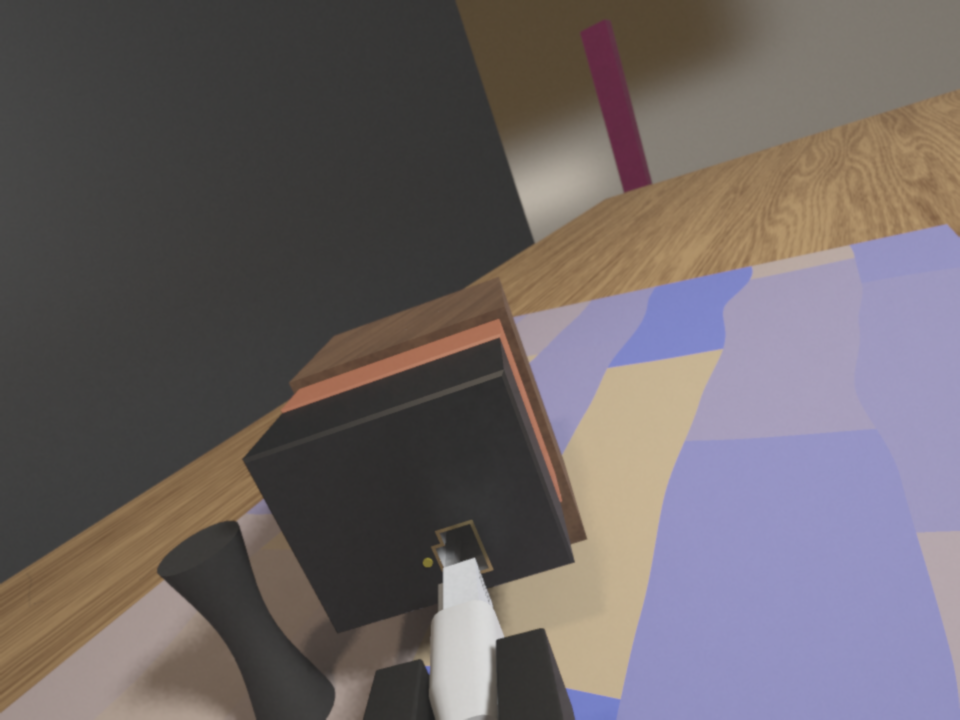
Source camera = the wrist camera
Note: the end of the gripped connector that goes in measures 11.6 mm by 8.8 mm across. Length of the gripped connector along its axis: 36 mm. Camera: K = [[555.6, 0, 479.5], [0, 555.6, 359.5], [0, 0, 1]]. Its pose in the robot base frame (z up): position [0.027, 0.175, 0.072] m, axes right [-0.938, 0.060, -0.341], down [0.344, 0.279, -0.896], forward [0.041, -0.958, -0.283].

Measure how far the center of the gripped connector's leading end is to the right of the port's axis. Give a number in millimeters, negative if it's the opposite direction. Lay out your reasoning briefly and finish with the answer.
Tip at (468, 585), port at (464, 550)
Gap along the axis ≈ 7.1 mm
Pushed straight in, it lands at (468, 562)
Its miss has a component of 4.8 px to the right
Scale that way ≈ 4.64 px/mm
Offset = 4.8 / 4.64 = 1.0 mm
Final answer: 1.0
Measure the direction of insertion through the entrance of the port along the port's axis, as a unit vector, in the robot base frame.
[-0.07, -1.00, 0.00]
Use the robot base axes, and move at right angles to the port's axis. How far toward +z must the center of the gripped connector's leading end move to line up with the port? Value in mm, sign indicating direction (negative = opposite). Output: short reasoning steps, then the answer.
Move to the right ≈ -1.0 mm, along [-0.92, 0.06, -0.38]
Move away from the viewer ≈ -3.0 mm, along [0.38, -0.03, -0.93]
z: -1.0 × -0.38 + -3.0 × -0.93 = 3.2 mm
Final answer: 3.2
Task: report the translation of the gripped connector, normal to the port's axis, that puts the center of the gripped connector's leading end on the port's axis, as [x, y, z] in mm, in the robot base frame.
[-0.2, 0.0, 3.2]
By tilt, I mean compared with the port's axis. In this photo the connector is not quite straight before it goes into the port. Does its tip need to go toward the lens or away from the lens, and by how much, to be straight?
Toward the lens, 2°
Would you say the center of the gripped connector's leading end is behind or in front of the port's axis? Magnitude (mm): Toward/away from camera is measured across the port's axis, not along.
Behind, 3.0 mm
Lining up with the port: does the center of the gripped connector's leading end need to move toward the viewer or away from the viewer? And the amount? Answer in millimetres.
Toward, 3.0 mm
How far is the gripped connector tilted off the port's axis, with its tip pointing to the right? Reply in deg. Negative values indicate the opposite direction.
-4
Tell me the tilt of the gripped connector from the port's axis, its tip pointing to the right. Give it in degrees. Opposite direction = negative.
-4
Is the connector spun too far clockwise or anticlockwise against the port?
clockwise
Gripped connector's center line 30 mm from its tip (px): (476, 713)
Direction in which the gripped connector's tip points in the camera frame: [-0.06, -0.26, 0.96]
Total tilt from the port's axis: 4°
